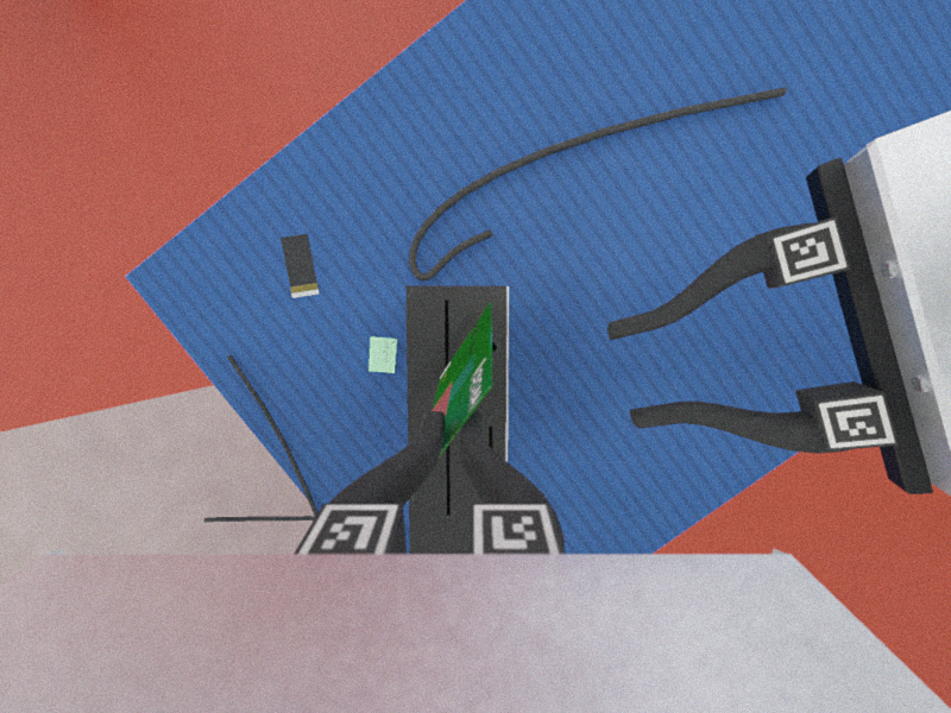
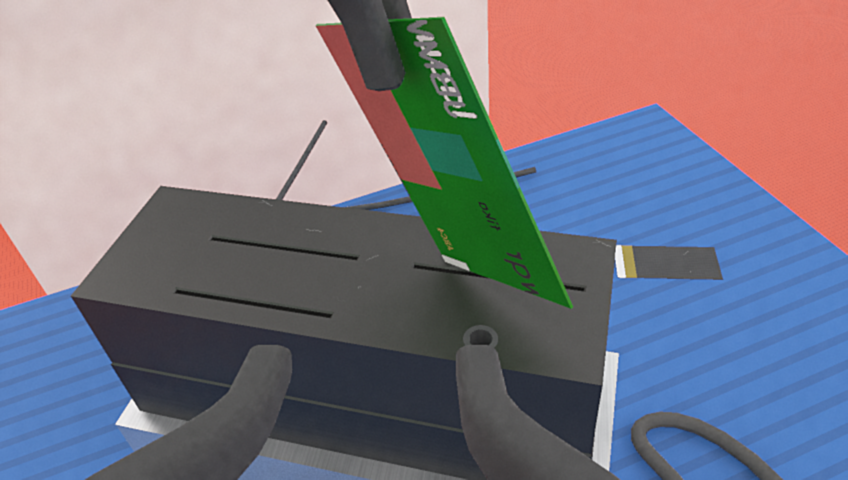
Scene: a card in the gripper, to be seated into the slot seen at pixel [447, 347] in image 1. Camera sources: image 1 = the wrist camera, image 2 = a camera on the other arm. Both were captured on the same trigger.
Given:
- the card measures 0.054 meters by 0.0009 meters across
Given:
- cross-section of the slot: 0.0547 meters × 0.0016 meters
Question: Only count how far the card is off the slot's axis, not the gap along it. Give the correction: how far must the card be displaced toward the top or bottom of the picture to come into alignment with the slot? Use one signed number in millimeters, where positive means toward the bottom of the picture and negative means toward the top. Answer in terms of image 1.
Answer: +4 mm
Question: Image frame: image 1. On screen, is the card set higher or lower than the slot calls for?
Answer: higher
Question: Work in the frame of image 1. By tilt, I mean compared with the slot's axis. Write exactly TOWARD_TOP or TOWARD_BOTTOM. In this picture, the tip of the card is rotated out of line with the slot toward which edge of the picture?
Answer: TOWARD_TOP
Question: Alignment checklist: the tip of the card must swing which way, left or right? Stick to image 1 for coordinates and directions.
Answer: left
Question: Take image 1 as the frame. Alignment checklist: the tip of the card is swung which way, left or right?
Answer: right
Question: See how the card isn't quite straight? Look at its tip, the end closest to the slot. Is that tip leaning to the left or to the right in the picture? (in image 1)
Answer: Right
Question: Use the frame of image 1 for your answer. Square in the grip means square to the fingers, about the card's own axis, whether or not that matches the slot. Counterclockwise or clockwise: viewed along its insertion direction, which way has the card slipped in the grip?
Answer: It has slipped clockwise in the grip.
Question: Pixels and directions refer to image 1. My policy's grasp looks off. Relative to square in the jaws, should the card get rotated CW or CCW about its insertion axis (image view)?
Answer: CCW
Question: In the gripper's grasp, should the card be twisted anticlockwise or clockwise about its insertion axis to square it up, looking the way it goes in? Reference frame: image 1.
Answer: Anticlockwise
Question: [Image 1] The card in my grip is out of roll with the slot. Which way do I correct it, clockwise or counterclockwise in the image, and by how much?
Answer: Counterclockwise, by 32.0°.
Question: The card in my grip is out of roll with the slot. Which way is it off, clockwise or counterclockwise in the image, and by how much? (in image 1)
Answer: Clockwise, by 32.0°.
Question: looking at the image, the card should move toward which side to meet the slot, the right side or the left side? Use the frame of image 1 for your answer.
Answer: the left side
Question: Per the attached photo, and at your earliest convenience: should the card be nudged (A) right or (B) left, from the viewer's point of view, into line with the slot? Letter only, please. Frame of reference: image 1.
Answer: B
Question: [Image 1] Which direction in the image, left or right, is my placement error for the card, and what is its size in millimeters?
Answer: Right, 11 mm
